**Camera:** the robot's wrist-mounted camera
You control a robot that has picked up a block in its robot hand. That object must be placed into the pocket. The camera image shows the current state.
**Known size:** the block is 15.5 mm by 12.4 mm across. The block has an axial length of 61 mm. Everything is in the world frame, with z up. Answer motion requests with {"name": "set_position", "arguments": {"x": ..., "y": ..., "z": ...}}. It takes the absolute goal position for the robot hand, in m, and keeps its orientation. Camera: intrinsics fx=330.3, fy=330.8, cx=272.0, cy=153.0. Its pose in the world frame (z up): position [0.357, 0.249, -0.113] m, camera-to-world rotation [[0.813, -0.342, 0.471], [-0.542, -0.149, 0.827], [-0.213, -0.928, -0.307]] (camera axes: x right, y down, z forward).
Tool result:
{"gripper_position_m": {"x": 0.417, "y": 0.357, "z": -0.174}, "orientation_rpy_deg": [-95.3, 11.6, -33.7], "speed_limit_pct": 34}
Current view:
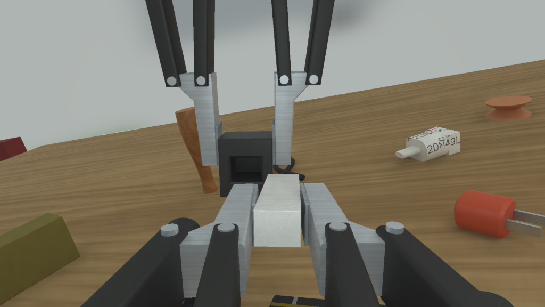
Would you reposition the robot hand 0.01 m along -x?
{"name": "set_position", "arguments": {"x": 0.407, "y": 0.357, "z": -0.174}}

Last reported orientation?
[-95.3, 11.6, -33.7]

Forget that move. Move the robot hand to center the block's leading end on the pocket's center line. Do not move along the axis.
{"name": "set_position", "arguments": {"x": 0.402, "y": 0.368, "z": -0.165}}
